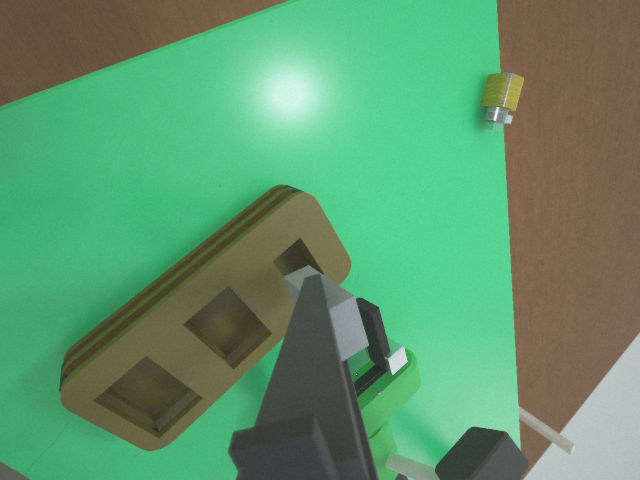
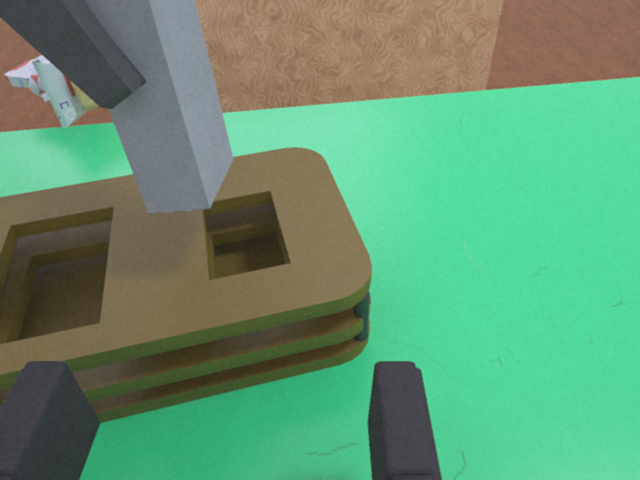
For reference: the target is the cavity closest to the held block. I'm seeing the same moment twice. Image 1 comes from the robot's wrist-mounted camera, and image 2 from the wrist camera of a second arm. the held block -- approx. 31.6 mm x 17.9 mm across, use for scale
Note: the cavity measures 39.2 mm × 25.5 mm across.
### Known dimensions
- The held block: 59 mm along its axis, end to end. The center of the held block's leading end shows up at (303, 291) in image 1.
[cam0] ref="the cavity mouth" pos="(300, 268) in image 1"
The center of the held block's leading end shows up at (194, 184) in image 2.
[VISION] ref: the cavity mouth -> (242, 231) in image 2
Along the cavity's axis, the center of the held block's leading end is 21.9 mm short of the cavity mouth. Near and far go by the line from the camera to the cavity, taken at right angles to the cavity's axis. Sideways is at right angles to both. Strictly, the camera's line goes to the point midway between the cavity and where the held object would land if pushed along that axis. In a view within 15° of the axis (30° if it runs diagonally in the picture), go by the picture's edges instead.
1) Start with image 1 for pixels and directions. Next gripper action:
Tilt the held block's rear end 9 deg farther from the camera, pivoting on its tip. Turn it 16 deg counterclockwise, as seen from its rear end. Move the held block 11.0 mm up in the image. Then guide it straight in.

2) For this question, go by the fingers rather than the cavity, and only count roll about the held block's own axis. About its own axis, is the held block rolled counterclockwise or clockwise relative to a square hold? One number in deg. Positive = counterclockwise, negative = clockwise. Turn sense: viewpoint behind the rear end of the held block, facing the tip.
0

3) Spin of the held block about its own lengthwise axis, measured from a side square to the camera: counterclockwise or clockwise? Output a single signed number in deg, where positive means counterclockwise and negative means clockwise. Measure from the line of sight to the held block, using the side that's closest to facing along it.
-26
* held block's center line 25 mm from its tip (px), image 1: (319, 305)
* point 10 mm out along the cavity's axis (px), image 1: (307, 273)
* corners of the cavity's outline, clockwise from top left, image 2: (201, 203), (270, 190), (290, 263), (209, 280)
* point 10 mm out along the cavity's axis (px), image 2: (237, 208)
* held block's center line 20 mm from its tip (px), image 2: (175, 121)
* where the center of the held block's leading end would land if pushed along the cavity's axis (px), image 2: (209, 237)
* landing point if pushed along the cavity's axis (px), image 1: (288, 278)

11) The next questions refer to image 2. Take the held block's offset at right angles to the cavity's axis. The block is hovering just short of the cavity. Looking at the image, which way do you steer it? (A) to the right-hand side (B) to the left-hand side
A

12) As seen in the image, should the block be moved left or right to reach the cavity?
Right
